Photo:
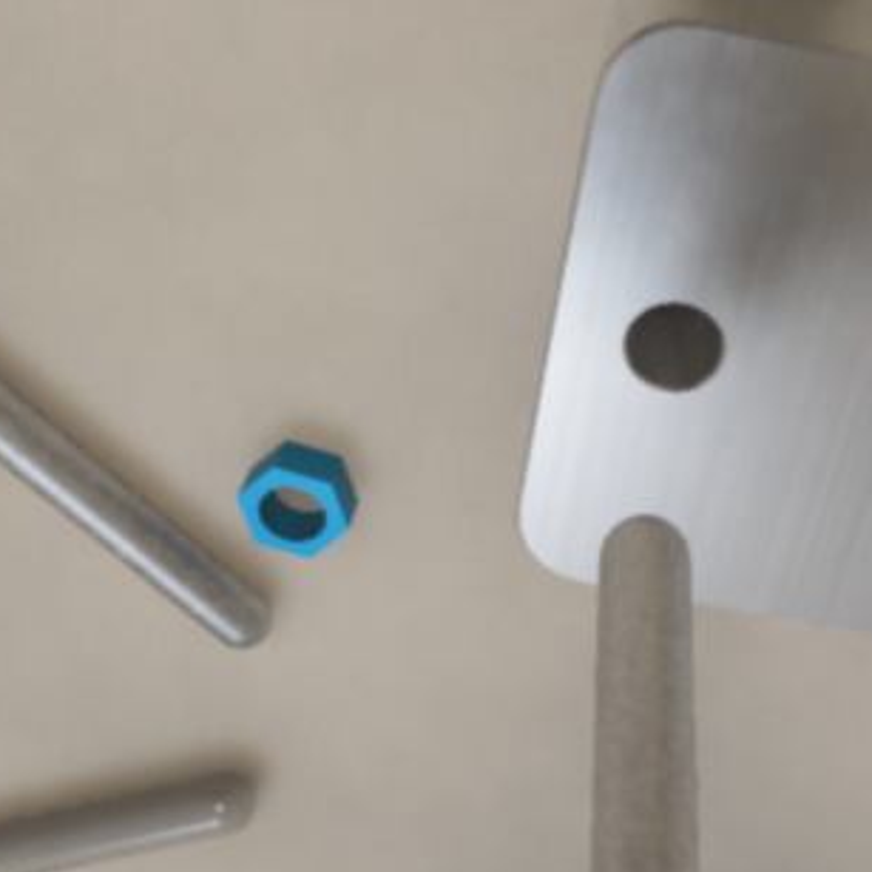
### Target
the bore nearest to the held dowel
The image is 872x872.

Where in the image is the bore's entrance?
(674, 348)
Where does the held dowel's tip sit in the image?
(644, 525)
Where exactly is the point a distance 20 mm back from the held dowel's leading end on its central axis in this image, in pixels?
(644, 712)
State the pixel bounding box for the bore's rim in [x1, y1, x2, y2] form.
[625, 305, 723, 389]
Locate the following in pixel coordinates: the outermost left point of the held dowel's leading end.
(624, 524)
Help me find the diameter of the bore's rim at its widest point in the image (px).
98
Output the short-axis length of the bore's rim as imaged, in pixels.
85
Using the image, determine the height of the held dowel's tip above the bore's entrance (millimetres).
22.1
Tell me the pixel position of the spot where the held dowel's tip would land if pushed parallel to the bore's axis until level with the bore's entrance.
(654, 398)
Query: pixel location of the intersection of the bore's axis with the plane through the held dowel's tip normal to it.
(666, 471)
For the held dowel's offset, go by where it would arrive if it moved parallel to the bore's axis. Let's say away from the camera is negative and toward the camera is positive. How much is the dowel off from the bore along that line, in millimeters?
-6.1 mm
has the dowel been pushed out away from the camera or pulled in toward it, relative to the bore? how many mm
pushed out away from the camera, 6.1 mm
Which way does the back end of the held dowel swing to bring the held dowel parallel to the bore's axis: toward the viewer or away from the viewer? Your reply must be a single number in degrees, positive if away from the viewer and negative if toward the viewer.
-13
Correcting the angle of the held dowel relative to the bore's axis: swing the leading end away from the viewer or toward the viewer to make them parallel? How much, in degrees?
13° away
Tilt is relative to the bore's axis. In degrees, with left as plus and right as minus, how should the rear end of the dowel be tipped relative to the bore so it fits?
+3°
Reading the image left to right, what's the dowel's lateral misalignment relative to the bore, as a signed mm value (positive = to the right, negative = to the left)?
-1.6 mm
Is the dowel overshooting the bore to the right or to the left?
left
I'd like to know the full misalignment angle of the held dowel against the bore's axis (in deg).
14
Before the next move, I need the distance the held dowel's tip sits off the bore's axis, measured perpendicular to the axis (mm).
6.3
